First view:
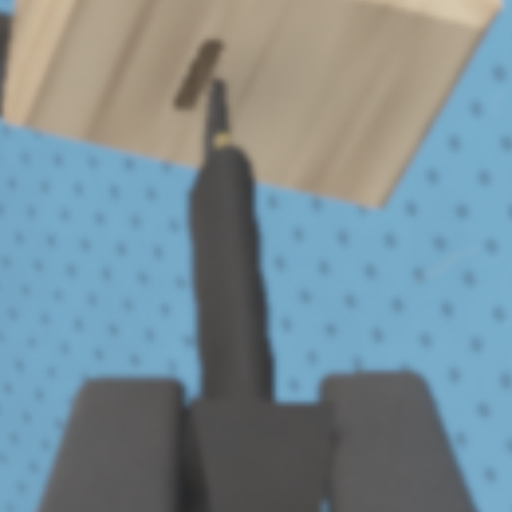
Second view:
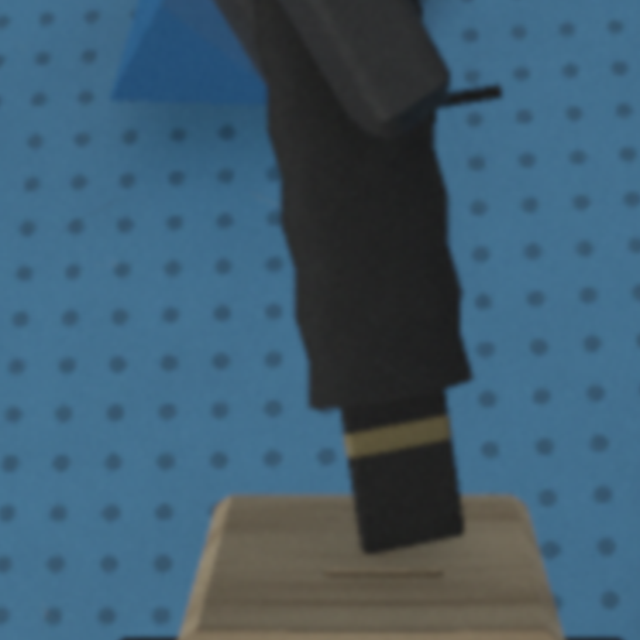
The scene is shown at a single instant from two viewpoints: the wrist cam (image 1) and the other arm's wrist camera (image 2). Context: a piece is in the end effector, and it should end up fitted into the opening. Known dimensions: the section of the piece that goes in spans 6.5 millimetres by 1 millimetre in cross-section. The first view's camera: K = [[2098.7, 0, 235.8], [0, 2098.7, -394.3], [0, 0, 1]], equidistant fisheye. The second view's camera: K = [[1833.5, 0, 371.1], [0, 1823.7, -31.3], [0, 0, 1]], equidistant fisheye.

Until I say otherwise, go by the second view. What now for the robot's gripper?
Tilt the piece's back end 8 degrees right, pivoting on its tip. Twist it 12 degrees clockwise, as seen from its back end. Shift the piece 0.0018 m left and 0.0017 m towards the camera. Then push it straight in.
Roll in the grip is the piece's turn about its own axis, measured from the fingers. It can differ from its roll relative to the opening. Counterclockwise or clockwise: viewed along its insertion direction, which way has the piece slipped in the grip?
It has slipped clockwise in the grip.
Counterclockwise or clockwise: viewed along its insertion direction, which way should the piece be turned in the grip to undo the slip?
It should be turned counterclockwise in the grip.
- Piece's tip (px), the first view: x=213, y=113
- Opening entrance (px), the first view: x=199, y=76
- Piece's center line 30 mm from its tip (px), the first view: x=241, y=430
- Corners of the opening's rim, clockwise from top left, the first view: x=204, y=38, x=227, y=43, x=194, y=113, x=171, y=107
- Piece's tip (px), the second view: x=413, y=543
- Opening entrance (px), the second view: x=383, y=573
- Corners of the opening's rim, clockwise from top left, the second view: x=324, y=568, x=442, y=568, x=443, y=577, x=323, y=577
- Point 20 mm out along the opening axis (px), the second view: x=383, y=248
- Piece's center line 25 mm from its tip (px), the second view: x=355, y=141
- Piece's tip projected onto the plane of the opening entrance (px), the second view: x=413, y=564
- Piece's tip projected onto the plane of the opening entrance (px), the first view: x=213, y=99
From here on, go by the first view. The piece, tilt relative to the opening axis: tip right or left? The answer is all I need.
Left
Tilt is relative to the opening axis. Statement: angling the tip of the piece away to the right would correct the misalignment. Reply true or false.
true
